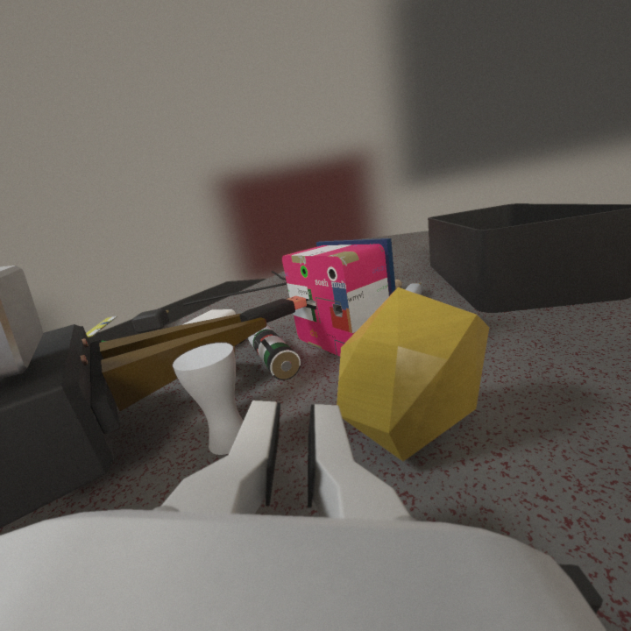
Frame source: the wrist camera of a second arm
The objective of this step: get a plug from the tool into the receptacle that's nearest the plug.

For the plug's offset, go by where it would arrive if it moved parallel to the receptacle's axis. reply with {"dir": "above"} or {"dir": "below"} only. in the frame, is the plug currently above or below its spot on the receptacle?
{"dir": "above"}
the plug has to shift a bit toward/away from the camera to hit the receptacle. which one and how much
toward, 6 mm
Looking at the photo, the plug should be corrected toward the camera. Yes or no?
Yes
